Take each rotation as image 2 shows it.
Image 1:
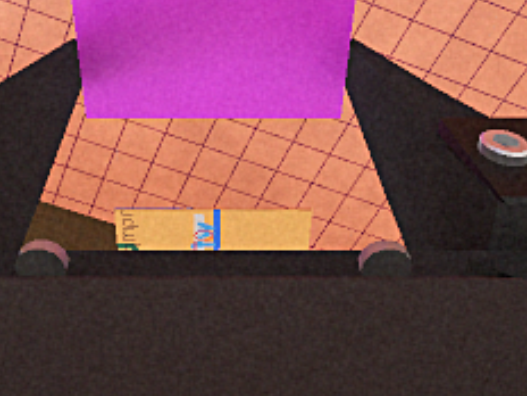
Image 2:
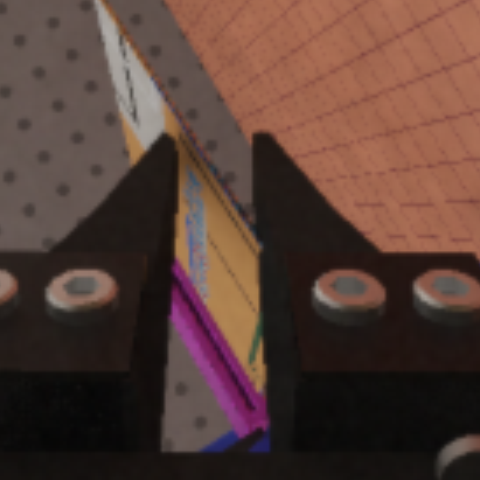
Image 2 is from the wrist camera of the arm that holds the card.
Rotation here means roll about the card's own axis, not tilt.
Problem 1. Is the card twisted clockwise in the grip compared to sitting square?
no
